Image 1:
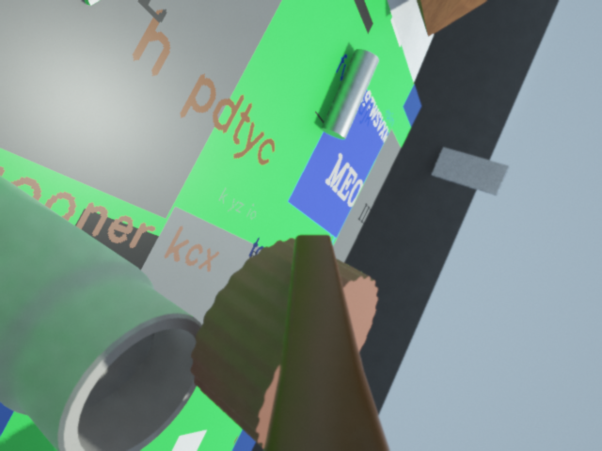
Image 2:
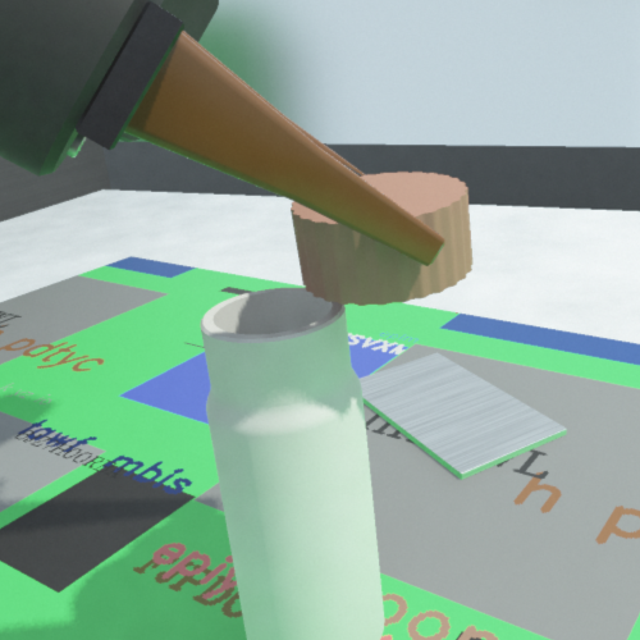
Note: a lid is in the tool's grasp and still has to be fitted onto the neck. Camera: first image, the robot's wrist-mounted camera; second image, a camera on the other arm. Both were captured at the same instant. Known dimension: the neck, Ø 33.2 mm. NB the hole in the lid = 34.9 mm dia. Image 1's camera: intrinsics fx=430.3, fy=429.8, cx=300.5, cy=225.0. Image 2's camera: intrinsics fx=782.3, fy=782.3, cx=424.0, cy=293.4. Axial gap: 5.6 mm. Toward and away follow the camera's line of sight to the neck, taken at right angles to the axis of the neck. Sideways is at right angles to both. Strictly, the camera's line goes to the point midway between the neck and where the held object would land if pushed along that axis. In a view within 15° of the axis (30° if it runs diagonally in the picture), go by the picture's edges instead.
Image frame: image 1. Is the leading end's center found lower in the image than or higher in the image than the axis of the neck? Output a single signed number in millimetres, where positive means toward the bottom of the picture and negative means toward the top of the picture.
-25.7
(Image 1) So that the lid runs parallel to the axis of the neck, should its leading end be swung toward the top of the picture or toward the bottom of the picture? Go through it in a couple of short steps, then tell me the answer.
Leading end at (261, 316)
10 mm back along its center line: (294, 340)
If it were straight, that would be at (295, 338)
The difference has a component of 2.6 px toward the bottom of the picture
At about 4.63 px/mm, that's 2.6 / 4.63 = 0.6 mm
Its tail end leans asin(0.6 / 10) = 3° that way, so its leading end points toward the top of the picture
So: down
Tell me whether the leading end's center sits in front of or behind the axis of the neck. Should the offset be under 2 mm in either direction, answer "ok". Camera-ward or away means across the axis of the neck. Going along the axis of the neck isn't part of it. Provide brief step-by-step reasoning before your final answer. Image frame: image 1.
Image 1: leading end at (261, 316), neck at (145, 391)
Image 2: leading end at (387, 270), neck at (273, 310)
Let g be the gap along the axis, d the offset away from image 1's camera, and s the offset downward in image 1
s ≈ -25.7 mm
In image 1 it looks 8.3 mm out along the axis: 0.83 g + 0.56 d + 0.09 s = 8.3
In image 2 it looks 5.9 mm out along the axis: 0.94 g - 0.31 d - 0.16 s = 5.9
Solving: g = 5.5 mm, d = 10.8 mm
So: behind
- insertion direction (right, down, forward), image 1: [-0.79, -0.36, 0.49]
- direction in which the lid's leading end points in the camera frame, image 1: [-0.77, -0.41, 0.50]
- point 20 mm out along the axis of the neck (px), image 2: (261, 227)
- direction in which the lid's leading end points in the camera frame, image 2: [0.09, 0.91, 0.39]
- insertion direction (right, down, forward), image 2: [0.06, 0.93, 0.35]
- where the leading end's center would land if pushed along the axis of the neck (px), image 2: (389, 292)
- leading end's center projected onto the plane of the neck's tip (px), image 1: (243, 306)
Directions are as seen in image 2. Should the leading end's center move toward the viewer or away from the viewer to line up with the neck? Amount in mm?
toward, 4.1 mm
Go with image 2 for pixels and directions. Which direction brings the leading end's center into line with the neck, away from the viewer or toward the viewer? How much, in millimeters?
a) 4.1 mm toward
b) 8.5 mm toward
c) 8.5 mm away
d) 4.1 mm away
a
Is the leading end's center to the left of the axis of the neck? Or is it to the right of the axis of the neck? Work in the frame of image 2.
right
